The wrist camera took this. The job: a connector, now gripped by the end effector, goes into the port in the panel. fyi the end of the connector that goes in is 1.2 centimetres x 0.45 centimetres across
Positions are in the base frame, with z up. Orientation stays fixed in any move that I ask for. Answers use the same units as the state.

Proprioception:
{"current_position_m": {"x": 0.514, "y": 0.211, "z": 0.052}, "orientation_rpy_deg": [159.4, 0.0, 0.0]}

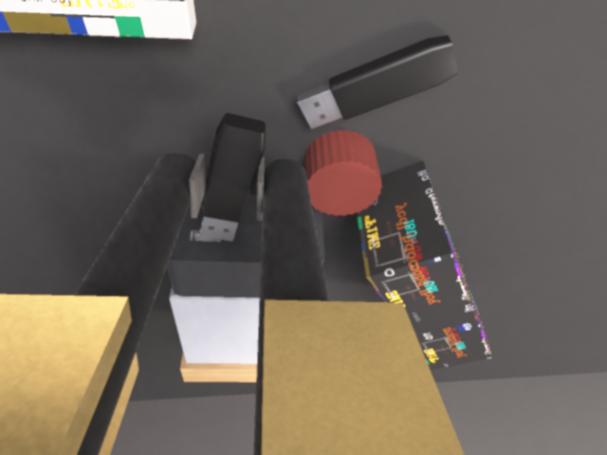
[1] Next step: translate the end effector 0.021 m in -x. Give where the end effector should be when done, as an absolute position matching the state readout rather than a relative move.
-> {"x": 0.493, "y": 0.211, "z": 0.052}
